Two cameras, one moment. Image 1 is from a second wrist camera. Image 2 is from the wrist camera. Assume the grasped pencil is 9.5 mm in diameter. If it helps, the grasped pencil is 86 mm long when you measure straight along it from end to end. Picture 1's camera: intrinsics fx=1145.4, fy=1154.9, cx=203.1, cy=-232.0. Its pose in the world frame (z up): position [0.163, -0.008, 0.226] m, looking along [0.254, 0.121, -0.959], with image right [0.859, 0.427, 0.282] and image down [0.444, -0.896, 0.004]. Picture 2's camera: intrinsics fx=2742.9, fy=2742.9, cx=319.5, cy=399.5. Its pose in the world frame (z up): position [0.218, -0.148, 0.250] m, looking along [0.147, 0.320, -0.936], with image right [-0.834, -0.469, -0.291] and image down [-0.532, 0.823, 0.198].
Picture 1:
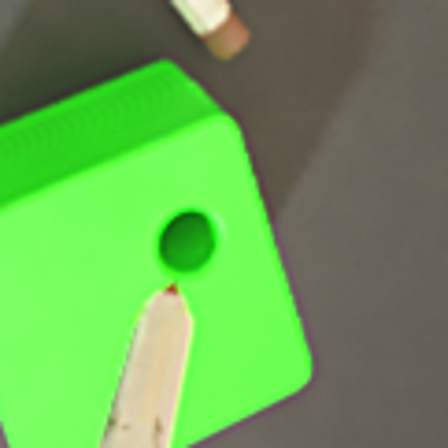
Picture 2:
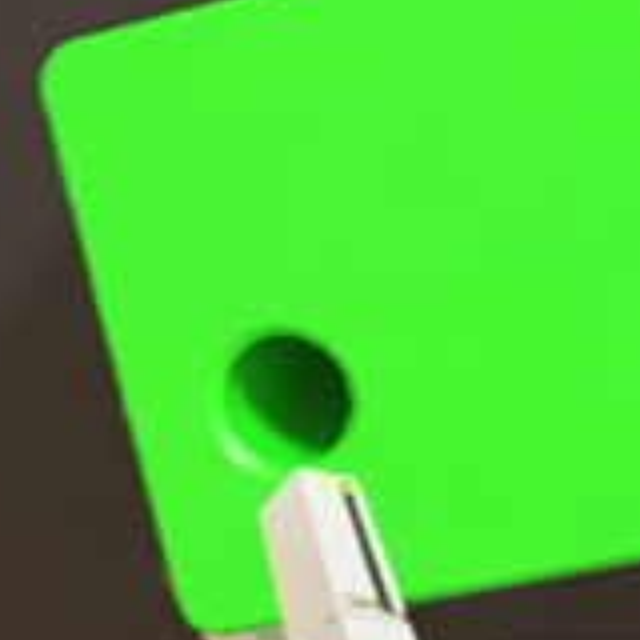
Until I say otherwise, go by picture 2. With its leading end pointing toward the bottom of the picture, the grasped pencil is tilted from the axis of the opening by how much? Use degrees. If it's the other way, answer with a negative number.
-1
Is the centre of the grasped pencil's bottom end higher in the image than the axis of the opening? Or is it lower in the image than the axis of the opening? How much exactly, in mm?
lower, 2 mm
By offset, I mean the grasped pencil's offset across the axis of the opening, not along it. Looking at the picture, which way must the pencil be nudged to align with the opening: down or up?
Up
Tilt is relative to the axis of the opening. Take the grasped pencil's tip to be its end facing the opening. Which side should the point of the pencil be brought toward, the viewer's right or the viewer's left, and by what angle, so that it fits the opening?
The viewer's right, 21°
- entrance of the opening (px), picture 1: [190, 243]
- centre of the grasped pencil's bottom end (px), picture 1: [174, 283]
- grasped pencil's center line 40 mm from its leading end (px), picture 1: [142, 412]
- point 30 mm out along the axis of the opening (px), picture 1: [238, 314]
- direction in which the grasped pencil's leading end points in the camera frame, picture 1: [0.09, -0.01, 1.00]
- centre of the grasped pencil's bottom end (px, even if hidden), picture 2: [305, 483]
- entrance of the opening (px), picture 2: [282, 403]
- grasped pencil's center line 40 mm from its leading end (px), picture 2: [346, 623]
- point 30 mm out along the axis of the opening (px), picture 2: [172, 475]
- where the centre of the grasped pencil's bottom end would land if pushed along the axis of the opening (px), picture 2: [369, 434]
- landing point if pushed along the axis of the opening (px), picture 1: [147, 238]
